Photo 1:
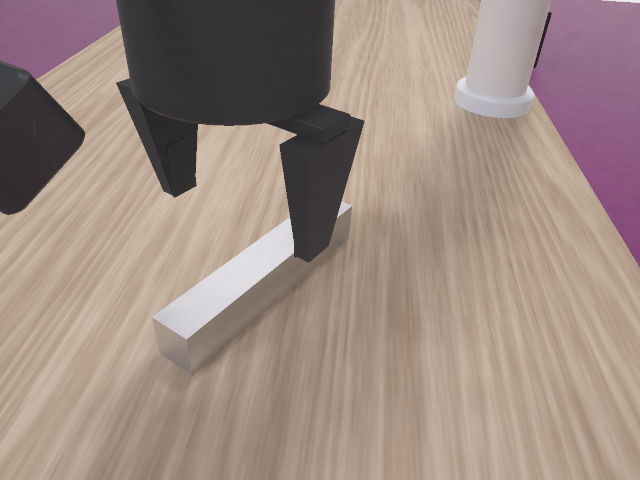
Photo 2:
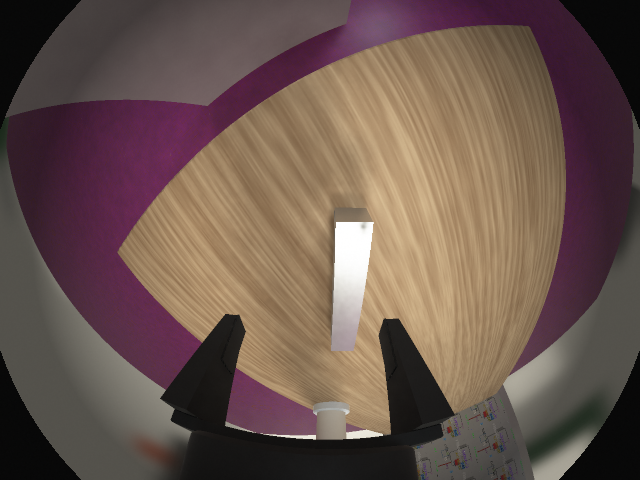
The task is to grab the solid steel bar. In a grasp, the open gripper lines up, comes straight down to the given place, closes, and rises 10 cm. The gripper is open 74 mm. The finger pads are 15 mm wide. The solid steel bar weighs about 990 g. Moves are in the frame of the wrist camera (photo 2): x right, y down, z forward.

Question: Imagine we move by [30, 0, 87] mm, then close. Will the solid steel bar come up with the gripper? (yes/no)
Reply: yes
